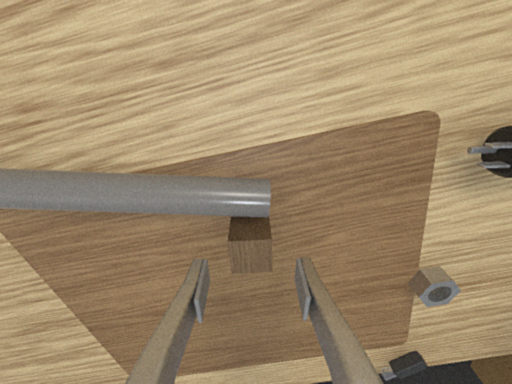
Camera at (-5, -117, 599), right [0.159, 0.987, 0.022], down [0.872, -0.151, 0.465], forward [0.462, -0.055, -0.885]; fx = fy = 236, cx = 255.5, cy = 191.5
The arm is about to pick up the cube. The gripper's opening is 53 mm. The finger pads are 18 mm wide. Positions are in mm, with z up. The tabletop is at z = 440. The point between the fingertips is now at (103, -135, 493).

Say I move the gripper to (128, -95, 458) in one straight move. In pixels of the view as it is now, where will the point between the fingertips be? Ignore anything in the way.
(307, 251)

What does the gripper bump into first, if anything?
The cube

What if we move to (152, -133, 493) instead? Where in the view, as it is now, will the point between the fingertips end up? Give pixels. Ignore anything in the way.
(266, 318)

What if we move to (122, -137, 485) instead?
(253, 280)

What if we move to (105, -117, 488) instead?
(280, 260)

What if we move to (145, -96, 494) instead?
(318, 306)
